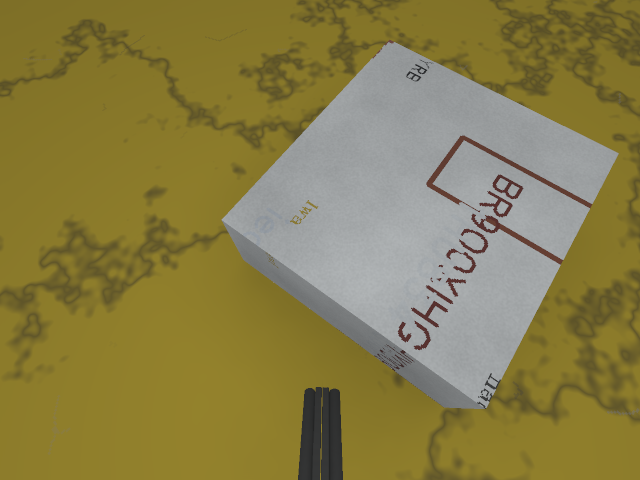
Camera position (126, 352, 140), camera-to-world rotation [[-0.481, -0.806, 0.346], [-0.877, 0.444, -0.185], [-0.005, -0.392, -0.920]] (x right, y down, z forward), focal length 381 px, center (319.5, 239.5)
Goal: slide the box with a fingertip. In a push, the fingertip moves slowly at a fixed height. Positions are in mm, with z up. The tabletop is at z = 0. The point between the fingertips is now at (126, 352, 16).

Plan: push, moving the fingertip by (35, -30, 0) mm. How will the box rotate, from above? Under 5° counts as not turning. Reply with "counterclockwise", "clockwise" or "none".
clockwise

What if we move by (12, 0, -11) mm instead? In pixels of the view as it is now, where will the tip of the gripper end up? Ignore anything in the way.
(304, 369)

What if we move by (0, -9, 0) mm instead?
(348, 387)
